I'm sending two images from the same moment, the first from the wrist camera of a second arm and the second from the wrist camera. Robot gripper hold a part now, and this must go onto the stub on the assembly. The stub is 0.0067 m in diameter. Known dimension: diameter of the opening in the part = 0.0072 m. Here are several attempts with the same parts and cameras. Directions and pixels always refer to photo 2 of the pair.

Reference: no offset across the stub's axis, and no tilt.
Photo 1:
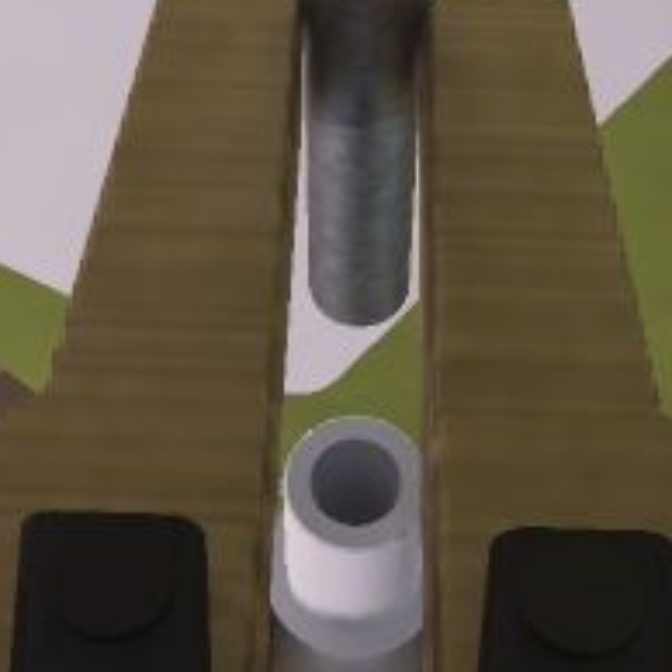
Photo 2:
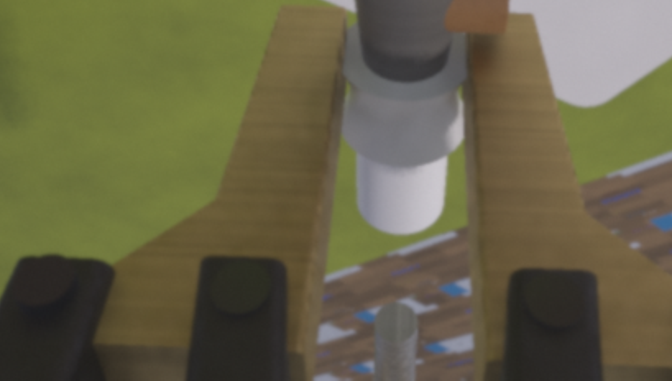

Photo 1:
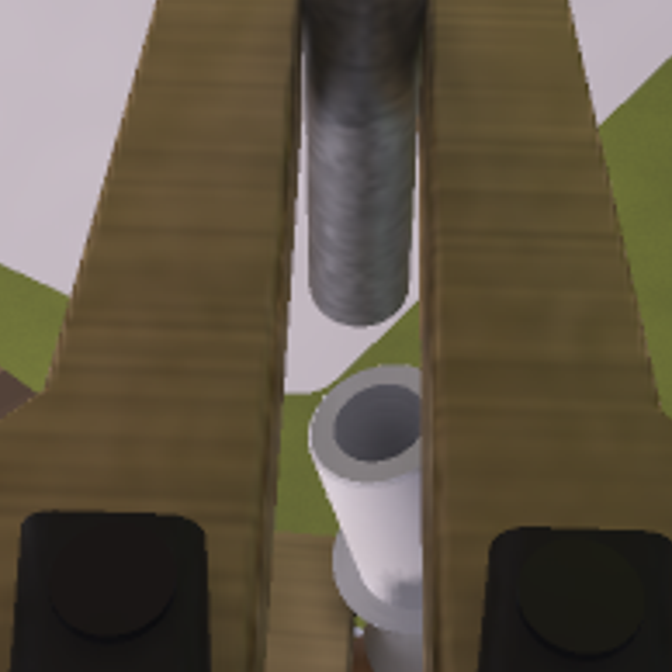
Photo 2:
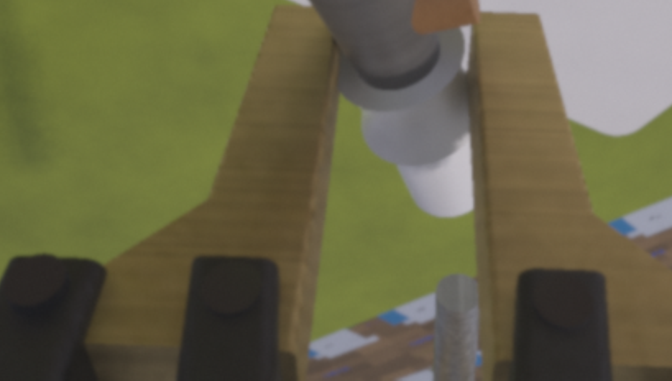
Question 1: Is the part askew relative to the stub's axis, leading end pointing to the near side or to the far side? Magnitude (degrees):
Far side, 12 degrees
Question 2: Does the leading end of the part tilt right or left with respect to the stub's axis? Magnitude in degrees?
Right, 15 degrees
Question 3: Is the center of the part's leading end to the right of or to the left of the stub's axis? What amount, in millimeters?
Left, 1.8 mm
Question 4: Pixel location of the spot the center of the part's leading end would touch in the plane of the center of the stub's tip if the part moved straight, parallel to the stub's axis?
(446, 284)

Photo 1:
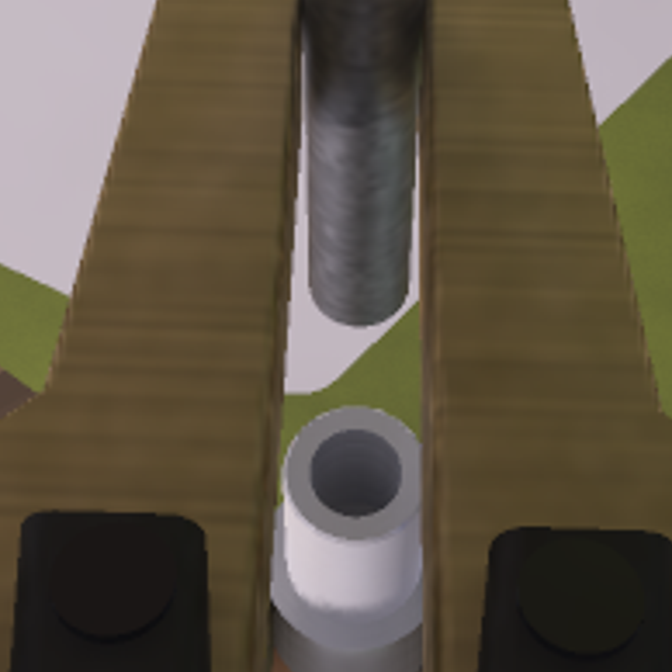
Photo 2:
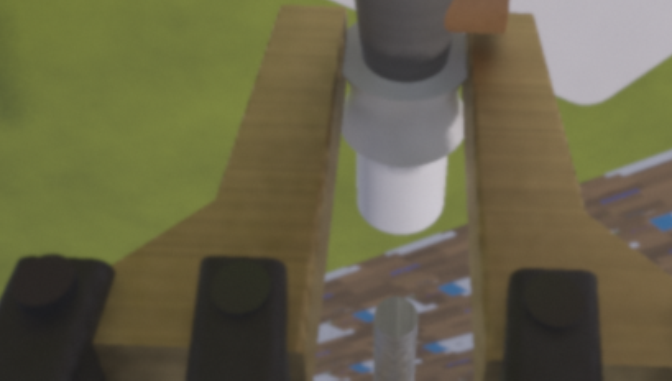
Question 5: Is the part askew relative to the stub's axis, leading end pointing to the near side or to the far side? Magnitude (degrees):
0 degrees
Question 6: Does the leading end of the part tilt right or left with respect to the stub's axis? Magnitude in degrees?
0 degrees
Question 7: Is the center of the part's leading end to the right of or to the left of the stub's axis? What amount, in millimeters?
0.0 mm
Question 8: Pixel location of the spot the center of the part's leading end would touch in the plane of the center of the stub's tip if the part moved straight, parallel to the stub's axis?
(396, 316)

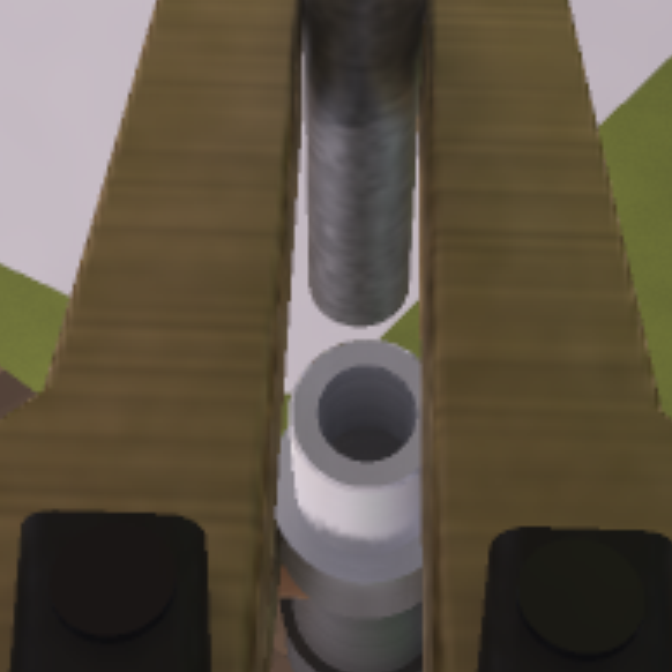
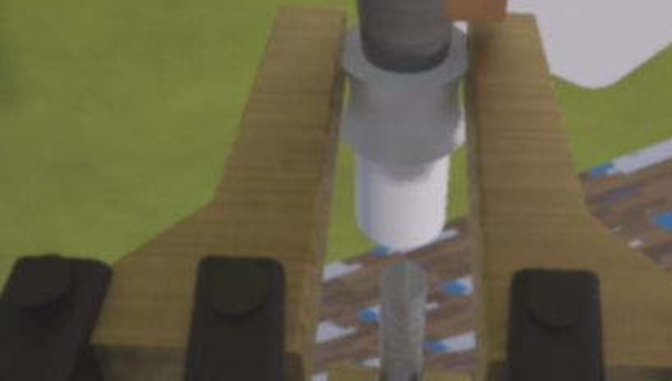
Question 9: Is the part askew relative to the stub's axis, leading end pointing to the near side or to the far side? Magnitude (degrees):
Near side, 7 degrees
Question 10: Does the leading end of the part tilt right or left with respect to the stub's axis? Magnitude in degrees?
0 degrees
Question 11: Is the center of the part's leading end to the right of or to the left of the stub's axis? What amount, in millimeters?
Left, 0.8 mm
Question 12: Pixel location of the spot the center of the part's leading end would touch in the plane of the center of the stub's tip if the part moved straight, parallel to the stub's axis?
(398, 287)
